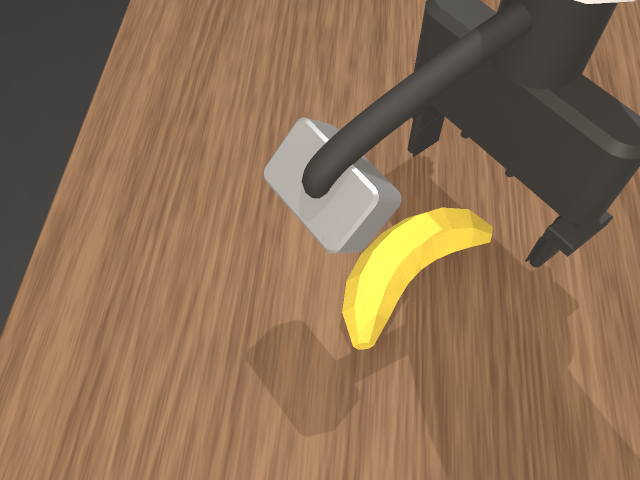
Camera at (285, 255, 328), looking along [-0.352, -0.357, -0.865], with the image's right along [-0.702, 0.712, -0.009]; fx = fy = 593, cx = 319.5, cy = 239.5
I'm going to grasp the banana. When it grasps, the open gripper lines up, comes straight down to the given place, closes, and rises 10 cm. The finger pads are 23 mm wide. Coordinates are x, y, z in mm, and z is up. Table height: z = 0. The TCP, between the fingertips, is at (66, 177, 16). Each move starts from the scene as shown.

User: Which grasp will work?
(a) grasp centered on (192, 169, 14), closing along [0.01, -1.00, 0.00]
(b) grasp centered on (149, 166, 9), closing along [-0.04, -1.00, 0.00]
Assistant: (b)
